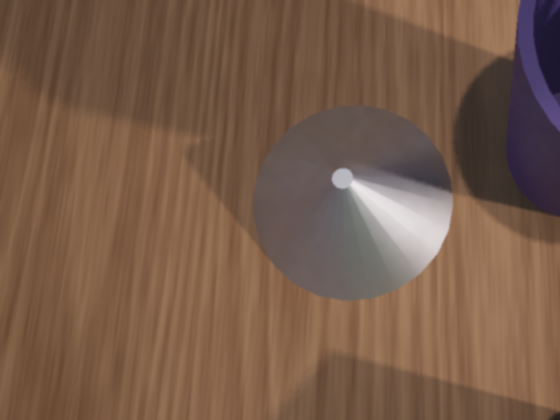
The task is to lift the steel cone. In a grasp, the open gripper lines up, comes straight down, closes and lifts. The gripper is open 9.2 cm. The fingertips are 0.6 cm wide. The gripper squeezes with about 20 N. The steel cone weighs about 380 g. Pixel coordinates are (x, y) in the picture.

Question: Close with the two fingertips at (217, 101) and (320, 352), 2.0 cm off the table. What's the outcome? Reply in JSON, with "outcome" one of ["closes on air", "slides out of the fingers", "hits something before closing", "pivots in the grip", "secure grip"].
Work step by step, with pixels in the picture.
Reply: Way in: clear.
Between the pads: nothing. They close 1.0 cm short of it.
Answer: {"outcome": "closes on air"}
